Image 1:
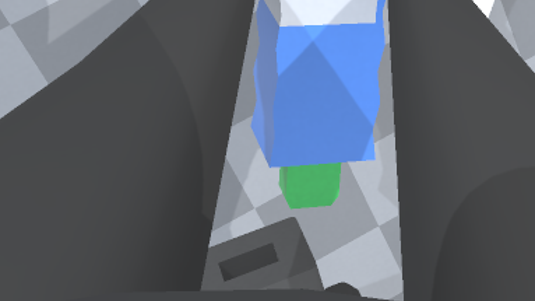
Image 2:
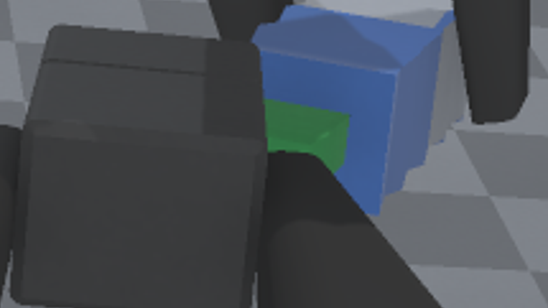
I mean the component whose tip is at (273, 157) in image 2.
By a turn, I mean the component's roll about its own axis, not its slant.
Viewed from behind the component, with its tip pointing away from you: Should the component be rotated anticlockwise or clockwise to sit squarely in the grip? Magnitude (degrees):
16° clockwise
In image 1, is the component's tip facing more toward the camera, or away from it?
Away
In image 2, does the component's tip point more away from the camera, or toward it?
Toward
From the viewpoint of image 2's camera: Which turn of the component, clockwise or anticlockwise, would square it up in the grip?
Anticlockwise
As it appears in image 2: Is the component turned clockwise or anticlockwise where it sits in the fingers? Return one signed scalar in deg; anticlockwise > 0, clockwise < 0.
-16
